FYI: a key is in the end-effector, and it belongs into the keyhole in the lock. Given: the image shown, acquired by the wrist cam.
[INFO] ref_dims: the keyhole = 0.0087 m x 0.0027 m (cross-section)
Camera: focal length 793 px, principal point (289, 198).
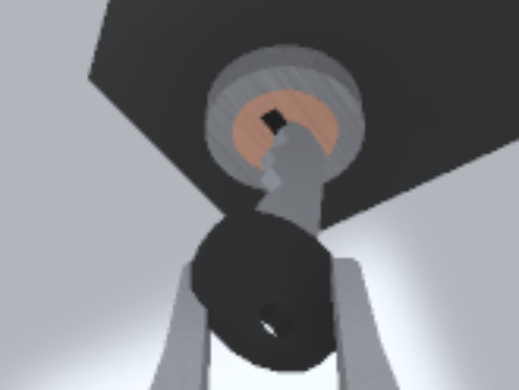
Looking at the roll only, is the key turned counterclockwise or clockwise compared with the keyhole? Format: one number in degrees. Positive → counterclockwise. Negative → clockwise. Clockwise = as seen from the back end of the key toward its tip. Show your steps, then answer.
Across its tip, its midline runs from (287, 126) to (303, 134)
Matched to the keyhole, that would run from (290, 123) to (300, 137)
So it's rolled about 27° counterclockwise
Final answer: 27
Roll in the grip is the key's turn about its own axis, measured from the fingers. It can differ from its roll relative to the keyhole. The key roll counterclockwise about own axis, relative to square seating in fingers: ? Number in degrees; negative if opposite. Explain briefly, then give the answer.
Across its tip, its midline runs from (287, 126) to (303, 134)
Square in the fingers, that would run from (286, 129) to (304, 130)
So it's rolled about 31° clockwise
Final answer: -31
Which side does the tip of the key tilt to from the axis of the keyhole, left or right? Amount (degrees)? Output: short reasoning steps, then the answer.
Tip at (295, 130)
30 mm back along its center line: (272, 297)
If it were straight, that would be at (306, 303)
The difference has a component of 32.9 px left
At about 9.27 px/mm, that's 32.9 / 9.27 = 3.5 mm
Its back end leans asin(3.5 / 30) = 7° that way, so its tip points right
Final answer: 7° right
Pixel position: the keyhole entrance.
(285, 133)
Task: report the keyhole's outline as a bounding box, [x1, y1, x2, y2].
[259, 107, 310, 157]
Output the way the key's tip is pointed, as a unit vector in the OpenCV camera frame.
[0.09, -0.66, 0.74]
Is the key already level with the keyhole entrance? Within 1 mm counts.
Yes
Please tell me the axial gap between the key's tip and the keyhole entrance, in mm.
0.3
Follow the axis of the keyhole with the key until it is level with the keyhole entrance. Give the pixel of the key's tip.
(295, 128)
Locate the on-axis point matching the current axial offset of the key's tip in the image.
(285, 135)
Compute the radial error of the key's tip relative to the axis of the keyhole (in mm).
1.6
